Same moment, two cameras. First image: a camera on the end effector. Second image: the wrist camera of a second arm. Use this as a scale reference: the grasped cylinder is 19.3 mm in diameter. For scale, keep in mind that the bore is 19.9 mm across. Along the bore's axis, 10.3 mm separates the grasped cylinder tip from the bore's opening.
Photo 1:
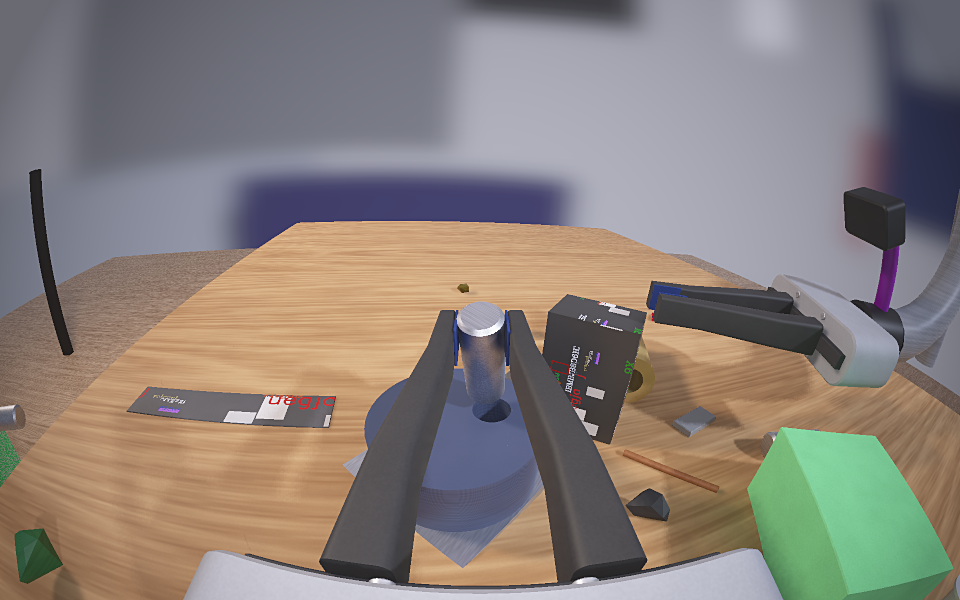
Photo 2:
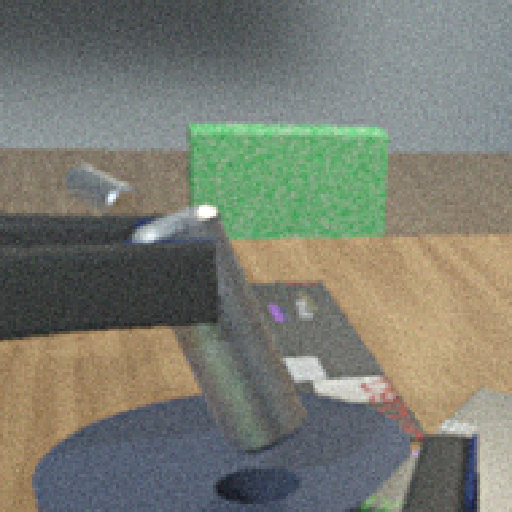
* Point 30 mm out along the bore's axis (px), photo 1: [492, 360]
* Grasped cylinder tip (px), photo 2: [270, 437]
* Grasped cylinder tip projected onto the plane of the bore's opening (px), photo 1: [485, 405]

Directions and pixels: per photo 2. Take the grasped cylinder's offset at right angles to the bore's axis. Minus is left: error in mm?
4 mm

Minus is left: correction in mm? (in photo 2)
-4 mm
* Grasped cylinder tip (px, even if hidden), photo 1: [485, 389]
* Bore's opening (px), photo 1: [491, 409]

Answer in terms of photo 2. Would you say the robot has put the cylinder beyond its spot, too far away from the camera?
Yes

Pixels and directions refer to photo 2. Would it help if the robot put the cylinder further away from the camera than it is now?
No

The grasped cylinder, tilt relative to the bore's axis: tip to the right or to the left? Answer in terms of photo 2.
Right
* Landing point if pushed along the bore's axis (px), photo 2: [273, 478]
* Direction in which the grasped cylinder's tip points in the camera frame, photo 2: [0.32, 0.88, 0.35]
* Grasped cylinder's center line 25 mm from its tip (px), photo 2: [225, 339]
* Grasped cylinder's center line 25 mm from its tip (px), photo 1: [483, 359]
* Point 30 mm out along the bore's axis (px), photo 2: [248, 361]
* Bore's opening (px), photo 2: [258, 484]
